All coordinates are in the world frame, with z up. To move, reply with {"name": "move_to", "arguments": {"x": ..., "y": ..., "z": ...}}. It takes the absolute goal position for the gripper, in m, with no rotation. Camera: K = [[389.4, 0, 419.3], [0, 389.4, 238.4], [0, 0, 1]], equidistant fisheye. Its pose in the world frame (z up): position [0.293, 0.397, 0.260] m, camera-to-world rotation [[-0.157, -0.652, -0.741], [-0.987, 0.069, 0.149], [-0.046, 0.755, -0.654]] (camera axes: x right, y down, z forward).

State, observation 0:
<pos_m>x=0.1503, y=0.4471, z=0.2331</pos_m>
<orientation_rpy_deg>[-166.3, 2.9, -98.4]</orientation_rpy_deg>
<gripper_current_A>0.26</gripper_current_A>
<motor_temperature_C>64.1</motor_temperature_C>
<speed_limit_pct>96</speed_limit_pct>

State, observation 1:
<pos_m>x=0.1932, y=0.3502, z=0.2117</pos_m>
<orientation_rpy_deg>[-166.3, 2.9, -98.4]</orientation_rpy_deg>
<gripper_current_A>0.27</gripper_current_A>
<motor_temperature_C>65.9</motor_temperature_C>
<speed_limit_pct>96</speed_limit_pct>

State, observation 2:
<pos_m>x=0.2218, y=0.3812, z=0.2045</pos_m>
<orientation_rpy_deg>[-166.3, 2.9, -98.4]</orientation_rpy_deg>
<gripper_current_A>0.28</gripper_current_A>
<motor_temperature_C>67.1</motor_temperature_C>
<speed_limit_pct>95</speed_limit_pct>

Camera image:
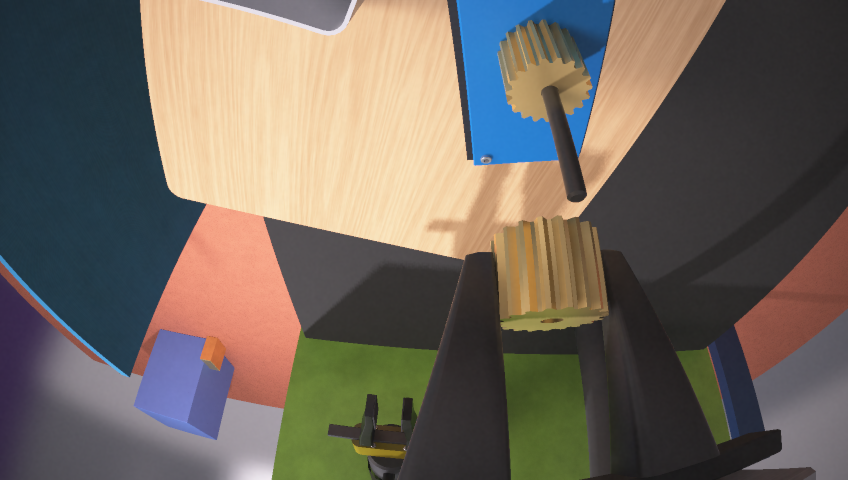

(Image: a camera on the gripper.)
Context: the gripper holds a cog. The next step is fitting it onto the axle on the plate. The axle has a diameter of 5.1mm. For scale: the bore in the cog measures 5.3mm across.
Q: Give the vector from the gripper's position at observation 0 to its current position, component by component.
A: x=0.0715, y=-0.0659, z=-0.0286
